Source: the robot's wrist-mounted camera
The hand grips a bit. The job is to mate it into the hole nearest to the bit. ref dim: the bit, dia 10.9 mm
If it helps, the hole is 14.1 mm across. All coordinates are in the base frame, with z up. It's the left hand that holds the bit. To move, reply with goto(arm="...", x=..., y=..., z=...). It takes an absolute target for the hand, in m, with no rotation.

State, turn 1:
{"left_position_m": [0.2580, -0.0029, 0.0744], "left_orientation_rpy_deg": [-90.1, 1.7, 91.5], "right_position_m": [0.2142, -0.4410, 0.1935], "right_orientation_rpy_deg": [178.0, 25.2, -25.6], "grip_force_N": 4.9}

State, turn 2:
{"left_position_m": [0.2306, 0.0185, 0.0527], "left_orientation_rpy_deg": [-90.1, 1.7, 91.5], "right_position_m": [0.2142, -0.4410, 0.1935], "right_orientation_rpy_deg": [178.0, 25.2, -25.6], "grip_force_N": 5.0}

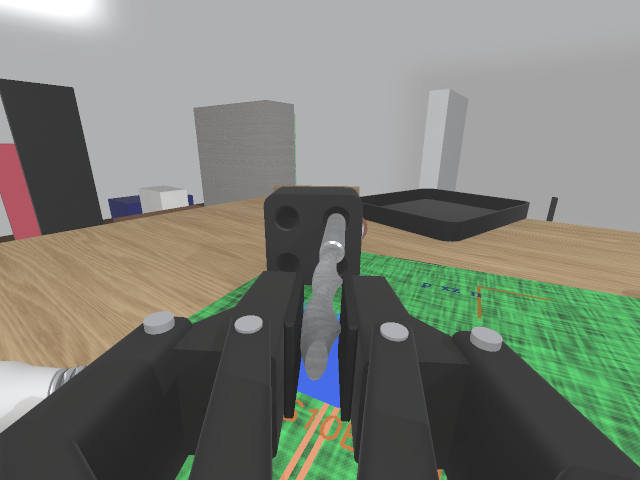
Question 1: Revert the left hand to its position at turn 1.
goto(arm="left", x=0.2580, y=-0.0029, z=0.0744)

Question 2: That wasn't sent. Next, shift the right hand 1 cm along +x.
goto(arm="right", x=0.2242, y=-0.4410, z=0.1935)

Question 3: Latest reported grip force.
5.0 N
